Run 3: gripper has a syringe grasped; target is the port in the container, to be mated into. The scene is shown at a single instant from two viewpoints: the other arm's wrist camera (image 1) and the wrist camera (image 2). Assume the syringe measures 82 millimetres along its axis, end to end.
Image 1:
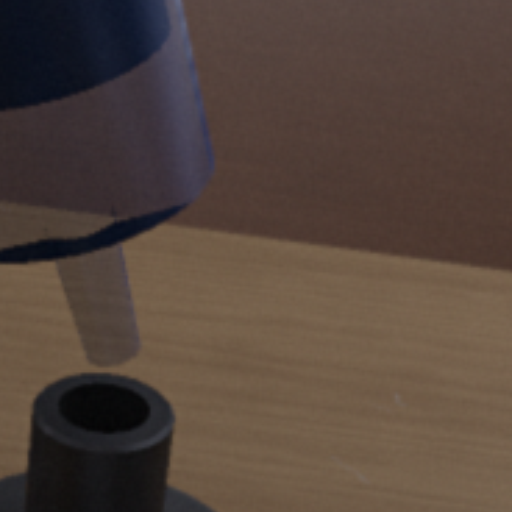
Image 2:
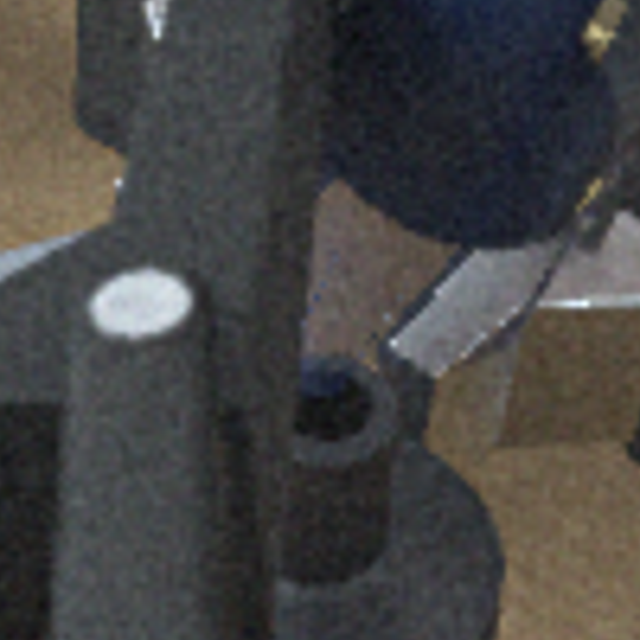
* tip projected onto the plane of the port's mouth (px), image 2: (310,415)
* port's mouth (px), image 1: (104,407)
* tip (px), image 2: (313,372)
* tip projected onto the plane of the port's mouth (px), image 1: (108,397)
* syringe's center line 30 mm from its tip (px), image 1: (26,15)
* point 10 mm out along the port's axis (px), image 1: (115,300)
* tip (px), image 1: (113,351)
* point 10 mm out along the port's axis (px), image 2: (333,306)
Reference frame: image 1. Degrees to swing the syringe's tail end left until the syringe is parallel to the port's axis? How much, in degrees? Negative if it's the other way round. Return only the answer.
-17
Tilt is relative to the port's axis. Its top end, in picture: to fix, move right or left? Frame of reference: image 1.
right
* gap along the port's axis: 4.4 mm
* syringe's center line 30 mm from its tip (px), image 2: (463,106)
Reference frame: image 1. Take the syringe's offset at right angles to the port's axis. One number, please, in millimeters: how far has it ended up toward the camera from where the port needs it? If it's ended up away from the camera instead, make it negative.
-1.7 mm
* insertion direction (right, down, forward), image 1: [-0.12, 0.92, 0.37]
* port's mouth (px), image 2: (325,404)
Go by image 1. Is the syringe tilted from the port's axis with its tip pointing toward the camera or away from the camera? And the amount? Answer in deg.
away, 4 degrees
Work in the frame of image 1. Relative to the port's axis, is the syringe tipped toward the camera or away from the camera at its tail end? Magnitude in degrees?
toward, 4 degrees
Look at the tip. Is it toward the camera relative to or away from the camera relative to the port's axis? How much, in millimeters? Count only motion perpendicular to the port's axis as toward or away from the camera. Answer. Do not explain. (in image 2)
toward, 1.3 mm
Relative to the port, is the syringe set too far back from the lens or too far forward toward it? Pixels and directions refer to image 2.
Too far forward toward the lens, 1.3 mm.
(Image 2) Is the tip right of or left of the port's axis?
left
